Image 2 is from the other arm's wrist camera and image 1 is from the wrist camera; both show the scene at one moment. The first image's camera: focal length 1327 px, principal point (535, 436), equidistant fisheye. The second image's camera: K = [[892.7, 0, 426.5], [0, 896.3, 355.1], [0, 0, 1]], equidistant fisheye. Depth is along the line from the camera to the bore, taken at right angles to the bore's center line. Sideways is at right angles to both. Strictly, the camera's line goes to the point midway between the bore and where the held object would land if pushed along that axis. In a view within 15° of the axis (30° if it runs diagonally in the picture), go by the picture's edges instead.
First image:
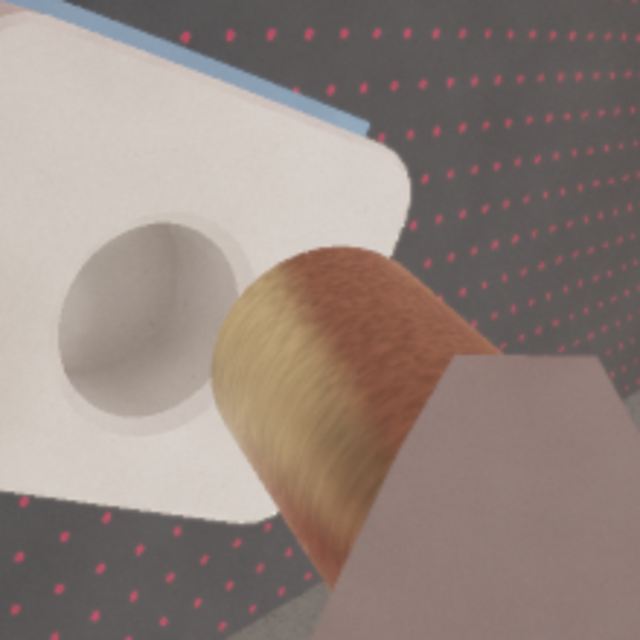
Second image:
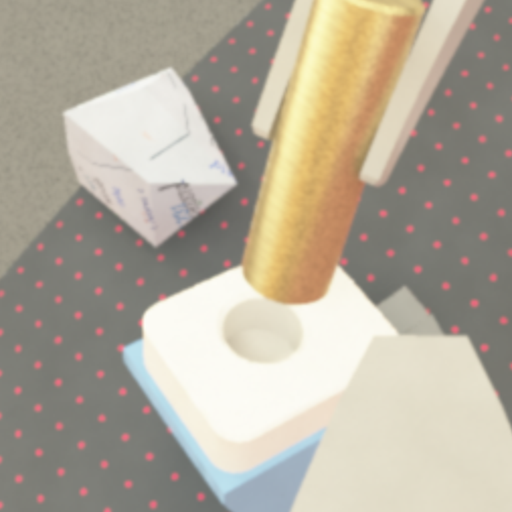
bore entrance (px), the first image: (157, 326)
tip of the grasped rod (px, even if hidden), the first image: (323, 355)
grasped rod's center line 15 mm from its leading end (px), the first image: (371, 412)
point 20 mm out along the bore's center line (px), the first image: (233, 379)
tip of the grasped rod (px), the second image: (285, 278)
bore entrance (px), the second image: (263, 326)
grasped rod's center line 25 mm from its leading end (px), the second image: (305, 208)
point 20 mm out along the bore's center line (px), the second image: (269, 286)
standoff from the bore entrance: 32.6 mm
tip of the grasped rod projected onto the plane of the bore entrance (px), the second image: (273, 344)
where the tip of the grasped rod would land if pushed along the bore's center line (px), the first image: (186, 273)
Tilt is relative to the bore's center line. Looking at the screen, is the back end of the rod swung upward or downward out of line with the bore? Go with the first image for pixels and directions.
downward
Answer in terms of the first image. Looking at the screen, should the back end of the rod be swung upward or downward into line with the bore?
upward
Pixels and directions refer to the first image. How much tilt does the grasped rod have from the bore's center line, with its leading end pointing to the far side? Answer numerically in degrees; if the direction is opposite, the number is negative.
10
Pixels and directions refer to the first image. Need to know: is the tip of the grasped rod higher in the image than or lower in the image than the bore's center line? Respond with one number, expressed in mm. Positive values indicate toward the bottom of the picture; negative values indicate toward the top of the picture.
-7.9
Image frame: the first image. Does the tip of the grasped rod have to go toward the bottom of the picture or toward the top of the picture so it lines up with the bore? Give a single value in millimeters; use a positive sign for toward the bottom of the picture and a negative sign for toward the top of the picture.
7.9
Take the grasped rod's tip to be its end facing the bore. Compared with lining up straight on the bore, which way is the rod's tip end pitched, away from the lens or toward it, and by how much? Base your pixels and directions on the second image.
Toward the lens, 13°
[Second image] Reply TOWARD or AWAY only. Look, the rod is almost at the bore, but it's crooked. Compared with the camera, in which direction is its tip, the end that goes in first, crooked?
TOWARD
